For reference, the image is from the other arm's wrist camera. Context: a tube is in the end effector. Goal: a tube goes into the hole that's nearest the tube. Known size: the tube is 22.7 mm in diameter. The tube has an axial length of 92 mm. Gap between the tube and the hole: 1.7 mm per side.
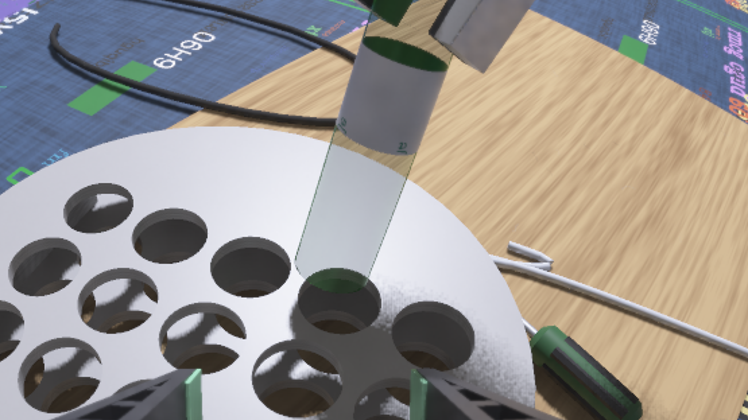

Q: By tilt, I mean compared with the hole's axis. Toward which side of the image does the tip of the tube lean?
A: Left

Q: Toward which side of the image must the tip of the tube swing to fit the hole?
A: Right

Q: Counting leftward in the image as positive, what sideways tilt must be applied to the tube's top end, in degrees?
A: 10.3°

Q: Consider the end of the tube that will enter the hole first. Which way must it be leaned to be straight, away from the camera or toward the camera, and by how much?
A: Away from the camera, 14.2°

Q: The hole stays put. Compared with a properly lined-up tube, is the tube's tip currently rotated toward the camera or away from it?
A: The tip is rotated 14.2° toward the camera.

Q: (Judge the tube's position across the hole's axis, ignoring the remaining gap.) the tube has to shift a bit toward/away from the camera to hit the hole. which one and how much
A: toward, 2 mm

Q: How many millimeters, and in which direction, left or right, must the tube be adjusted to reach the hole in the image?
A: 4 mm, right

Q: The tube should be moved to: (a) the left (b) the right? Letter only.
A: b
